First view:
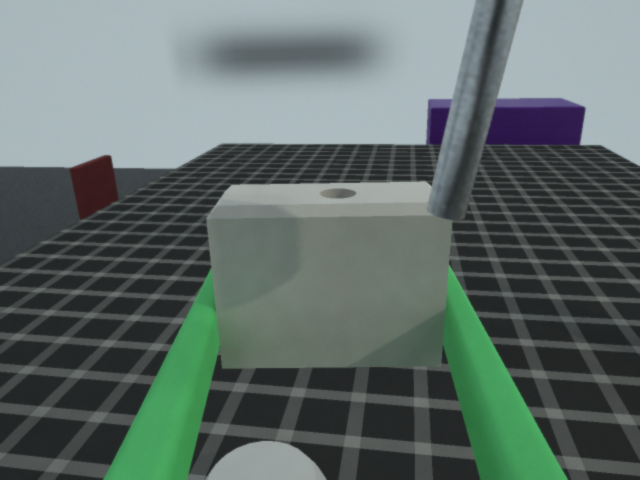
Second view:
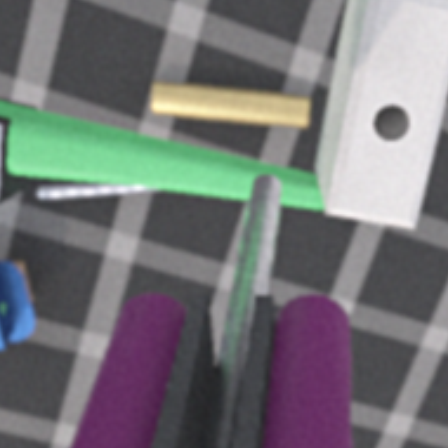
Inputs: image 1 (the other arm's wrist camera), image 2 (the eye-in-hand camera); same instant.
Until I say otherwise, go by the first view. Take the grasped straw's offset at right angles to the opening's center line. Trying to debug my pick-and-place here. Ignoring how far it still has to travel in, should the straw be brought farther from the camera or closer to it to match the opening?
Farther
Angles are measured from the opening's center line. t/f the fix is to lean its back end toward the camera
false
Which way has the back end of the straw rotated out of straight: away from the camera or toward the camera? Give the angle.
Toward the camera, 2°
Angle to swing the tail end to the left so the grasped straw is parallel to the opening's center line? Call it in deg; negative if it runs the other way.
+9
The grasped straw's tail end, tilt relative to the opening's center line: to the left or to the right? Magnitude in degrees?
Right, 9°
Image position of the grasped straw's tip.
(445, 212)
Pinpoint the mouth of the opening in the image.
(337, 193)
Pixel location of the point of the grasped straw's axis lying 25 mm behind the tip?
(494, 19)
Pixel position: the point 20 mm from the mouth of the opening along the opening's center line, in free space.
(336, 75)
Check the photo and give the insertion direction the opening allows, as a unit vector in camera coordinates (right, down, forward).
[0.02, 0.93, 0.36]
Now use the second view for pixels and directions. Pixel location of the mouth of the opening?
(391, 123)
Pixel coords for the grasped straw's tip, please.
(266, 188)
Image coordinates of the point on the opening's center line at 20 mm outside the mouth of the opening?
(409, 153)
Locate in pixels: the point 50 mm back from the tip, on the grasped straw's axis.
(240, 354)
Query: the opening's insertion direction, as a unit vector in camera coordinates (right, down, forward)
[-0.15, -0.43, 0.89]
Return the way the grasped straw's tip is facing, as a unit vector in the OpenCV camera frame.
[-0.05, -0.55, 0.83]
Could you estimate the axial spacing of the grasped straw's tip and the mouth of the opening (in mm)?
2.5 mm
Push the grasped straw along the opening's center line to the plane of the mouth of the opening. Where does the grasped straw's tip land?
(266, 184)
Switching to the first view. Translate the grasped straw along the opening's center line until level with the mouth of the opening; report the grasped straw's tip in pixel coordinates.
(444, 229)
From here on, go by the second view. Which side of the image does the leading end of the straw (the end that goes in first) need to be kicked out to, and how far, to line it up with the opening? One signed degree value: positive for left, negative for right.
7°
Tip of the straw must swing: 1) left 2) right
1
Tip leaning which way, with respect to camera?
Toward the camera.
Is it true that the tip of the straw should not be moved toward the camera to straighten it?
Yes
